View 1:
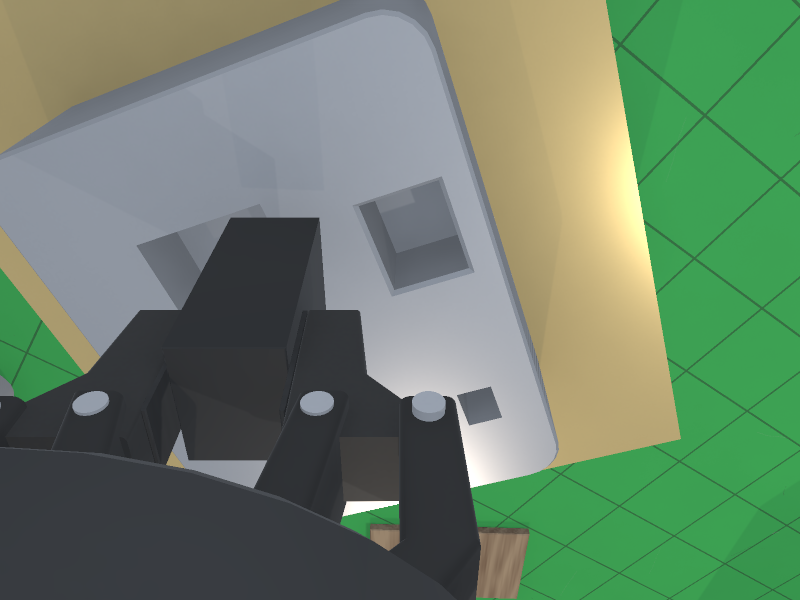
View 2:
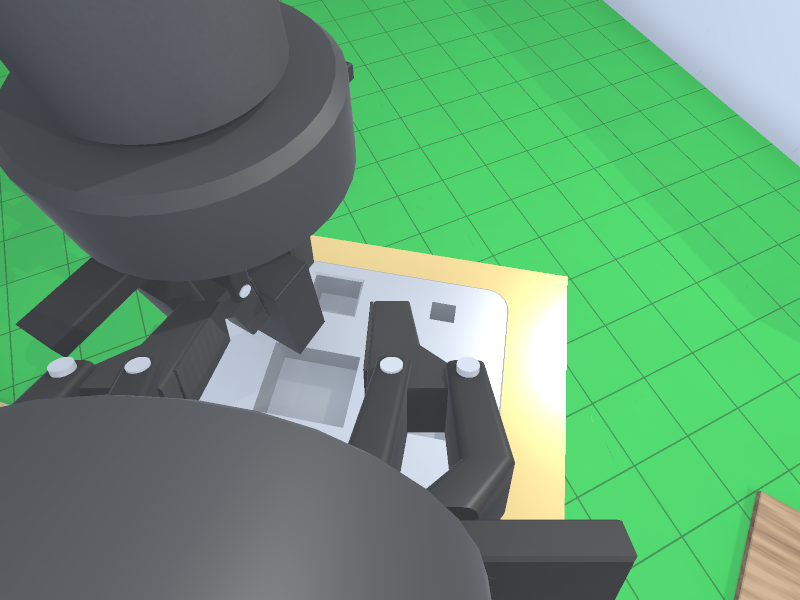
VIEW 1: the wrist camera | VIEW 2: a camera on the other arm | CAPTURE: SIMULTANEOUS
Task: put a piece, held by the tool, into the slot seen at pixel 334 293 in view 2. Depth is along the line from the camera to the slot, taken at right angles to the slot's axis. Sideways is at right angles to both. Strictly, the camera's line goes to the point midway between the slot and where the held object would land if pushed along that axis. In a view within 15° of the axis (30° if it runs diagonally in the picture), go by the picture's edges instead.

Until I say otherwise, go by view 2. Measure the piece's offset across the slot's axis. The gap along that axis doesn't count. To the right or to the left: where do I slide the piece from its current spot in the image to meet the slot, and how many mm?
To the right, 24 mm
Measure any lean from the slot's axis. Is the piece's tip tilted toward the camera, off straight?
Yes.
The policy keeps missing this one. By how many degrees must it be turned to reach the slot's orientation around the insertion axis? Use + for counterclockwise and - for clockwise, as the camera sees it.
20°
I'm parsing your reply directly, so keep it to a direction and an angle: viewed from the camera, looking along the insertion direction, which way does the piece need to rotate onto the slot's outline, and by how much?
counterclockwise 20°
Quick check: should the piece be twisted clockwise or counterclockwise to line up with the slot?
counterclockwise
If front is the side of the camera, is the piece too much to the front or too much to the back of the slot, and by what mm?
Too much to the front, 18 mm.
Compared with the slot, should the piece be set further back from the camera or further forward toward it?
Further back
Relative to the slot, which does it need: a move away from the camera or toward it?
away
